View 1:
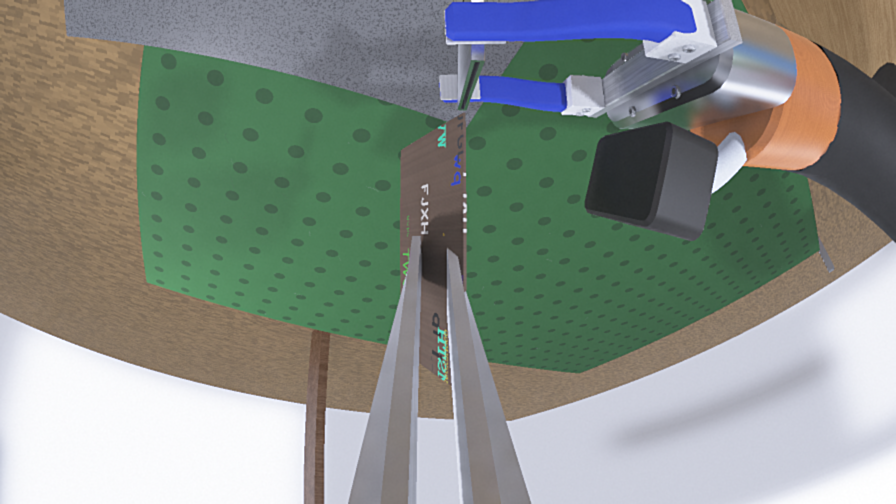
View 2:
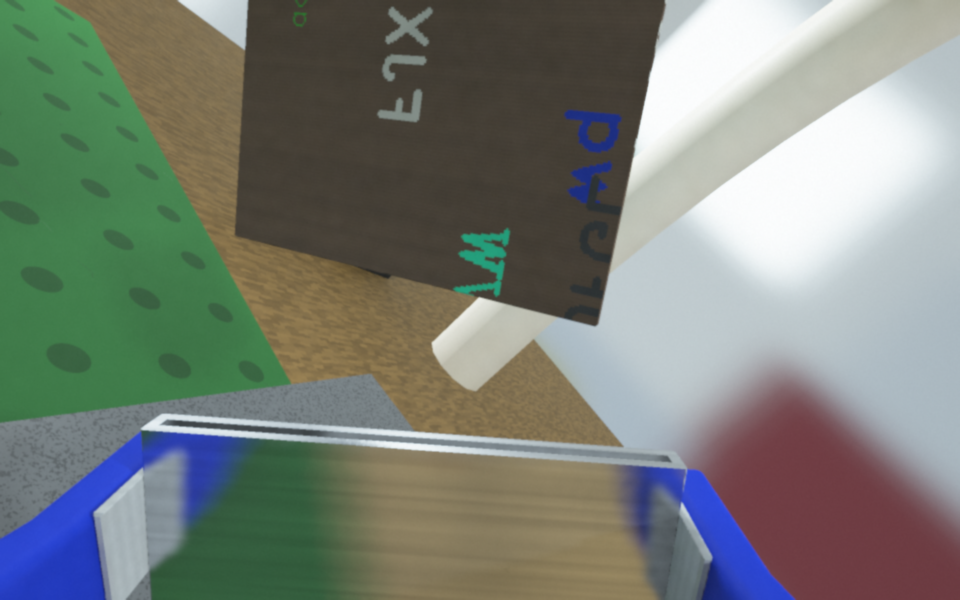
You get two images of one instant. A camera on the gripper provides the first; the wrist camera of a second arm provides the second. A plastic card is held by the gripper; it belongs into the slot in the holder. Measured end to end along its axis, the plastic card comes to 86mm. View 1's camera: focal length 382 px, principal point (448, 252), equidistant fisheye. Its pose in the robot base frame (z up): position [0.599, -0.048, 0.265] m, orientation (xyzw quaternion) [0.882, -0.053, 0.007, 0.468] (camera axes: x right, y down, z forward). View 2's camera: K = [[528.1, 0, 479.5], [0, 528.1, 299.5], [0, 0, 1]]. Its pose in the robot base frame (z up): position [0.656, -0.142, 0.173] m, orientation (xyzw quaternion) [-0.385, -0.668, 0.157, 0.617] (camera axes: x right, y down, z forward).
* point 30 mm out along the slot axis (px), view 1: (467, 172)
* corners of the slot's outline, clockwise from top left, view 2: (166, 425), (174, 419), (660, 454), (664, 461)
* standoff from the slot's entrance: 0.0154 m
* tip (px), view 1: (427, 134)
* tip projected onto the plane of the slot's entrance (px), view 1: (428, 94)

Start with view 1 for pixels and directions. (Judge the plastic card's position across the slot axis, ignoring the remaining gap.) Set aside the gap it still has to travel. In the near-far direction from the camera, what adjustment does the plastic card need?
Move it nearer the camera.

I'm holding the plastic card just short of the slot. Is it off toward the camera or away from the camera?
It's off away from the camera.
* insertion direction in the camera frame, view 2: [-0.08, 0.98, 0.20]
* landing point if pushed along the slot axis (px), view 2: (385, 388)
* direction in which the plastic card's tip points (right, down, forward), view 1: [0.00, -1.00, -0.03]
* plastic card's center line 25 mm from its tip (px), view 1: (427, 201)
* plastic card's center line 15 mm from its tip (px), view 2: (404, 154)
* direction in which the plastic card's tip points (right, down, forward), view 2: [-0.15, 0.96, 0.21]
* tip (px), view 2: (389, 274)

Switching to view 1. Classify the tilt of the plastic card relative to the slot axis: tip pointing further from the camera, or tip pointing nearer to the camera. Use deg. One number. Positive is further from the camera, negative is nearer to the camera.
5

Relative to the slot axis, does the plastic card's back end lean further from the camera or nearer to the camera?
nearer
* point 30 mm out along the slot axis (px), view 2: (433, 152)

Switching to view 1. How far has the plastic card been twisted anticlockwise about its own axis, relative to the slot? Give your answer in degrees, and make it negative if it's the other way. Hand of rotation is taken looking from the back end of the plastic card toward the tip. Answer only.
-24
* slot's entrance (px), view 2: (417, 440)
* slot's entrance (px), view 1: (468, 90)

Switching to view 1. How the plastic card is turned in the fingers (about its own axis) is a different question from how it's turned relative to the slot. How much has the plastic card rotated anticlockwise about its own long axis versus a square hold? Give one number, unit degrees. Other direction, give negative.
-24

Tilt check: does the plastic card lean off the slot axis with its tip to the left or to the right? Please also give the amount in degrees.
1 degree left

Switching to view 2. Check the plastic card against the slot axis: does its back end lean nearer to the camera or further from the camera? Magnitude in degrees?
1 degree nearer

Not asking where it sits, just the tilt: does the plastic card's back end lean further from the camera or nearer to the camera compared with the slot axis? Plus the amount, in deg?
1 degree nearer
